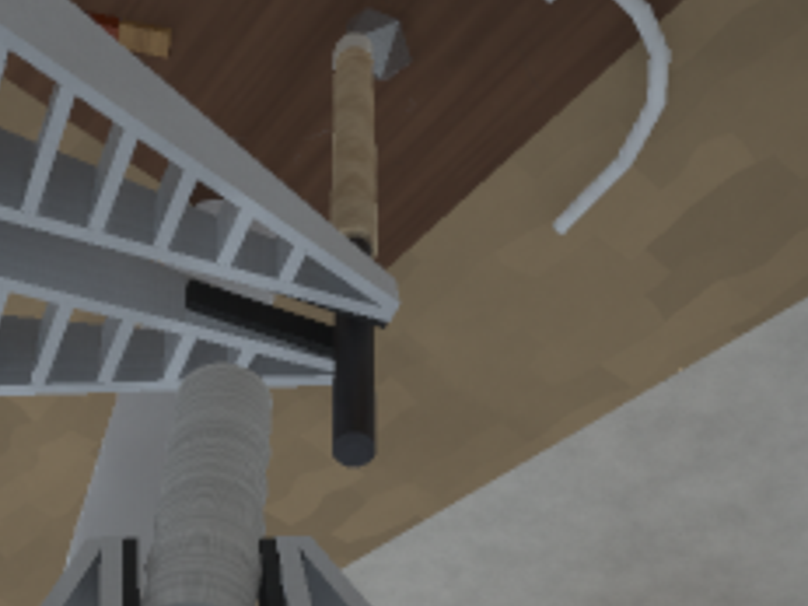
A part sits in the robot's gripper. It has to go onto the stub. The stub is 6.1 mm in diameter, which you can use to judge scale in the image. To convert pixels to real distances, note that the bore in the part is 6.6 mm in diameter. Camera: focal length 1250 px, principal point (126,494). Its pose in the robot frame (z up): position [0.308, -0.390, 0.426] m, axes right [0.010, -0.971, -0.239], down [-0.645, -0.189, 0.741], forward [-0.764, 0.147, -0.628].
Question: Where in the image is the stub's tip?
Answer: (353,454)
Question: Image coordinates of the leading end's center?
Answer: (224,401)
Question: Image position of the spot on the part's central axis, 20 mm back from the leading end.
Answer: (211,509)
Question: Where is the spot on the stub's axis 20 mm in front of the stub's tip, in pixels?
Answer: (353,553)
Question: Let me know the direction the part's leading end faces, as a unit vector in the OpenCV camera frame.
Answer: [0.13, -0.63, 0.77]
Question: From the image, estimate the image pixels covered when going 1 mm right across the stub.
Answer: 7.4
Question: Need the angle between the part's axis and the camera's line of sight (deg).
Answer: 35
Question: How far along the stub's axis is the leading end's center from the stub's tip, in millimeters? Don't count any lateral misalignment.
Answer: 15.7 mm
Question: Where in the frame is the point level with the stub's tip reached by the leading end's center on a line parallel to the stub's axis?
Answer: (233,330)
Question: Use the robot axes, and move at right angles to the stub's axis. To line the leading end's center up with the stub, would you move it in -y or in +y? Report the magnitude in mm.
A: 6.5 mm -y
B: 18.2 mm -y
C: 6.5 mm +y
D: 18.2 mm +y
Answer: B
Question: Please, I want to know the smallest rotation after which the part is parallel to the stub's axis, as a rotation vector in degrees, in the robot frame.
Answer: [0, -1, 0]
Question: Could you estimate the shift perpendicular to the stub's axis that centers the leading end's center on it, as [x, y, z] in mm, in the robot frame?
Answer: [-17.5, -18.2, 1.2]
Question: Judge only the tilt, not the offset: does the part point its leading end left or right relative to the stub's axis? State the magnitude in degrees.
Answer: 1° left
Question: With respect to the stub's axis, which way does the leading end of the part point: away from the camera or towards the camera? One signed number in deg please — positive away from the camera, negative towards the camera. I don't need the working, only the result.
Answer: 0
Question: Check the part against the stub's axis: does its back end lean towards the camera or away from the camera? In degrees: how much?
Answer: 0°
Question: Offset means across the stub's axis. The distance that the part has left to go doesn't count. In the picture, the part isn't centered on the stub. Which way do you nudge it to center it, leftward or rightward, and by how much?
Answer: Rightward, 16.7 mm
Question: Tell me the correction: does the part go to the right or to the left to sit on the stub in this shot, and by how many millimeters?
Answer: To the right, 16.7 millimeters
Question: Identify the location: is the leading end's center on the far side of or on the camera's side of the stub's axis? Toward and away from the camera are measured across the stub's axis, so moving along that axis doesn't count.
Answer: Camera's side
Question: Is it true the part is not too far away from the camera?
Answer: Yes
